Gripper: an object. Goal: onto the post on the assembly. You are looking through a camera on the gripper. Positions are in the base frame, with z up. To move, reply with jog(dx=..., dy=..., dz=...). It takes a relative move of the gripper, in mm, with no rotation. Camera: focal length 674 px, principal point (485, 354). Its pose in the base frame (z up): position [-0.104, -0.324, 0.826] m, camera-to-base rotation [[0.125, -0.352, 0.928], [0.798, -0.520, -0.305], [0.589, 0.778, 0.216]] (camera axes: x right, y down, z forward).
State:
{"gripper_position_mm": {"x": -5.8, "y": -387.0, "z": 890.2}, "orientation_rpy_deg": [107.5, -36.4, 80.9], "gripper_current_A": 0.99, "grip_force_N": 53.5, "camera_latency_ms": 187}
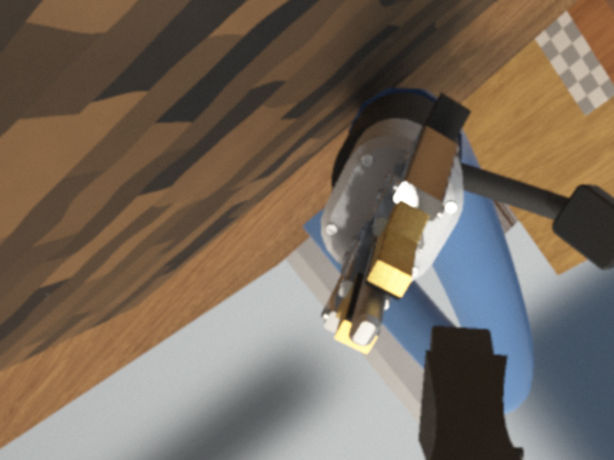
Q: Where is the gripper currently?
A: {"x": -5.8, "y": -387.0, "z": 890.2}
